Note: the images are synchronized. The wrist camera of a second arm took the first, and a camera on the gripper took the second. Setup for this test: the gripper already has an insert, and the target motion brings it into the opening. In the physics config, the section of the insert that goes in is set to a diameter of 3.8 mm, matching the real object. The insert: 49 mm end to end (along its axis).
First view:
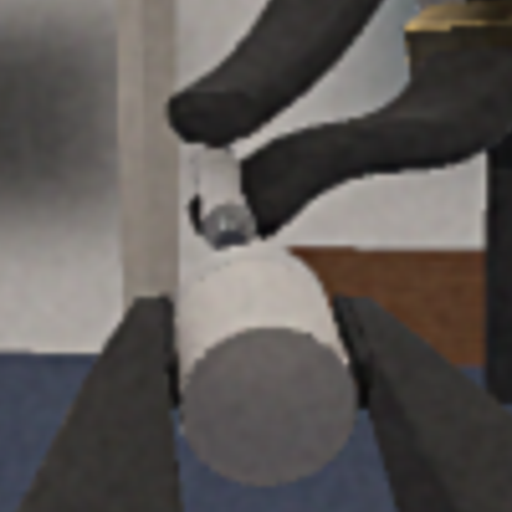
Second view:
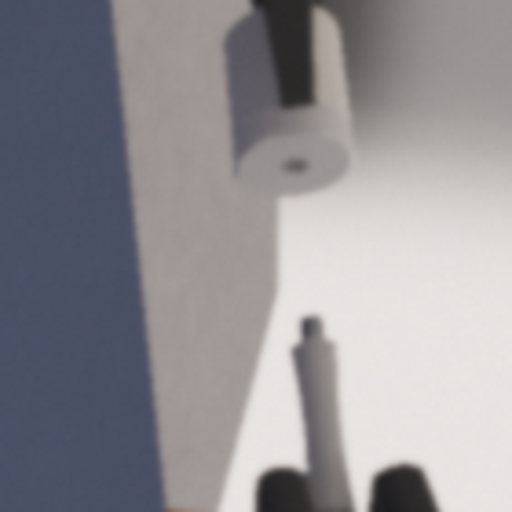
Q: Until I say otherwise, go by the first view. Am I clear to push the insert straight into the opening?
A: Yes. It's lined up and straight, so guide it straight in.
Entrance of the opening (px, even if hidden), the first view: (248, 317)
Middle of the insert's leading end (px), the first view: (231, 240)
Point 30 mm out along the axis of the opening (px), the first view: (228, 230)
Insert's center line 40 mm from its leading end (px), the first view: (211, 152)
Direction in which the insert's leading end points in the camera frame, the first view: [0.00, 0.38, -0.92]
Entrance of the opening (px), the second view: (294, 167)
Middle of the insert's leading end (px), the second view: (310, 319)
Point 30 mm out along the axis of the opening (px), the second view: (313, 343)
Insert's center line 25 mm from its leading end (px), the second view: (328, 480)
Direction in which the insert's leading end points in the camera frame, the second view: [-0.03, -0.92, 0.40]
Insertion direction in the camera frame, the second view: [-0.03, -0.92, 0.40]
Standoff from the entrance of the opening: 26.1 mm
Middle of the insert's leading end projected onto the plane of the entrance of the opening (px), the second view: (294, 166)
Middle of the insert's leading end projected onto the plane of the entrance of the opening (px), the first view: (248, 316)
